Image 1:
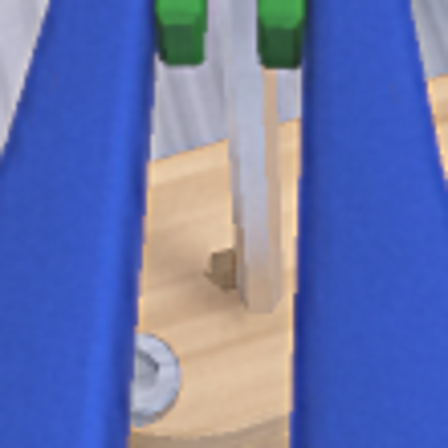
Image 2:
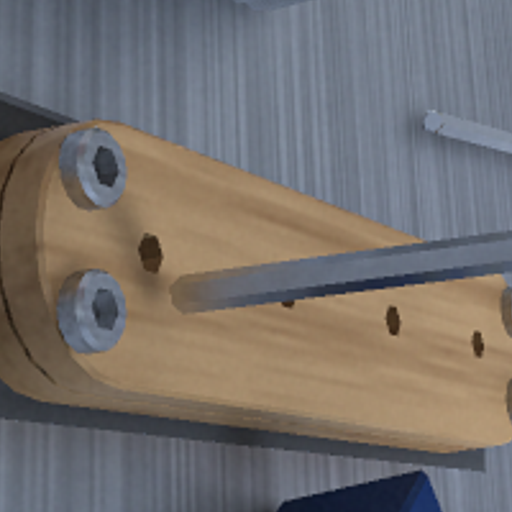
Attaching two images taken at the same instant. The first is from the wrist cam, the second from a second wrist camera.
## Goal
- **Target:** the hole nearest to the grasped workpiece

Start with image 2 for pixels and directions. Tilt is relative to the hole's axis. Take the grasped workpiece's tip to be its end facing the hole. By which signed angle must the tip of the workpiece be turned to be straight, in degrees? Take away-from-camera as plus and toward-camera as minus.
-5.2°
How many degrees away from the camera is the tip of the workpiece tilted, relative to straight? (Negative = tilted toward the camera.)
5.2°
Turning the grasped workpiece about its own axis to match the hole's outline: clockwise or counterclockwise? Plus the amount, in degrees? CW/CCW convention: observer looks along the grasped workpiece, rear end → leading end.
counterclockwise, 22.6 degrees
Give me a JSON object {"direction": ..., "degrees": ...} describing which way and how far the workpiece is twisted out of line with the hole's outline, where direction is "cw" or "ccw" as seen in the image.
{"direction": "cw", "degrees": 22.6}
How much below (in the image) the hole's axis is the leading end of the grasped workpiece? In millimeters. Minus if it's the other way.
3.9
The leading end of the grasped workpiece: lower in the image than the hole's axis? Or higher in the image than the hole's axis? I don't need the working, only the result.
lower
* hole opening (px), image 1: [229, 269]
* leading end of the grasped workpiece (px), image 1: [260, 295]
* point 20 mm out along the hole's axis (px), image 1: [238, 128]
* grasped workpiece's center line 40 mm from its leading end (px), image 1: [247, 24]
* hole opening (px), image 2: [150, 253]
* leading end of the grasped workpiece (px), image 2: [180, 295]
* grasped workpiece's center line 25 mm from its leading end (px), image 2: [443, 260]
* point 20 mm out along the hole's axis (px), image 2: [367, 216]
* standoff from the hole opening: 2.1 mm
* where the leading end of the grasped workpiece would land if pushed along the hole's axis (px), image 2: [157, 298]
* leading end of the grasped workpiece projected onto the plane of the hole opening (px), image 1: [259, 309]
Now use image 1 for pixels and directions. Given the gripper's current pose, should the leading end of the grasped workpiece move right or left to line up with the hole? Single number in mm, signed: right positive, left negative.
-2.5
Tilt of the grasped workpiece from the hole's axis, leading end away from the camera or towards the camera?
away
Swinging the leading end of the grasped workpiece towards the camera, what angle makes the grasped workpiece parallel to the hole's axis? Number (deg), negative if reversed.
4.3
